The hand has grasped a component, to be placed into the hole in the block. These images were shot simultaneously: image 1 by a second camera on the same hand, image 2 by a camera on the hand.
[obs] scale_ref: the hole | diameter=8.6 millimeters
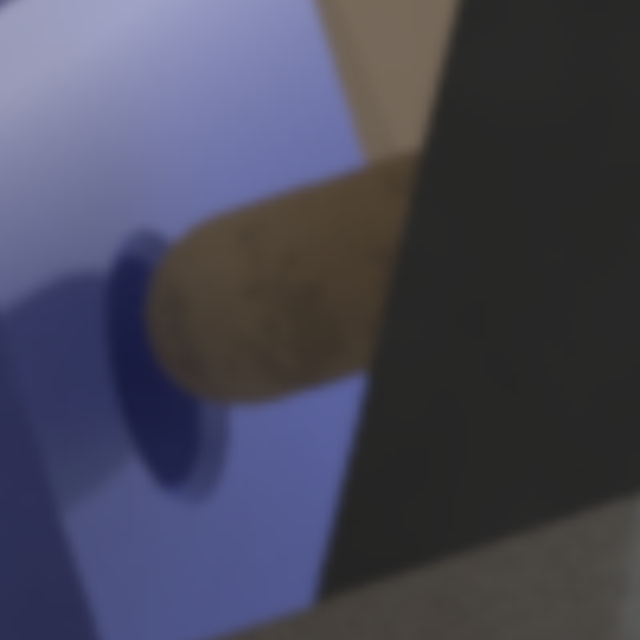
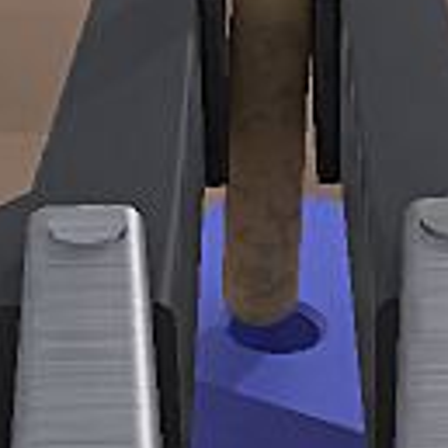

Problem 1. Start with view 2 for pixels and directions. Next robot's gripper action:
Tilt the component's rear end 2.4° right, pivoting on its tip. Move the component 1.4 mm right. Then slide it straight in.
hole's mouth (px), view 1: [169, 366]
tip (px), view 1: [158, 334]
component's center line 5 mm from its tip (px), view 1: [286, 294]
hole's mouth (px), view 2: [274, 323]
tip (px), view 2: [259, 320]
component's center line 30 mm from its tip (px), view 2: [270, 19]
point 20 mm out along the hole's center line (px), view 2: [291, 130]
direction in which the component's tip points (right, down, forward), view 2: [-0.04, 0.93, 0.36]
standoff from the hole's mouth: 0.2 mm
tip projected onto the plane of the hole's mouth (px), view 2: [259, 322]
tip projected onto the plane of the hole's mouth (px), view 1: [154, 336]
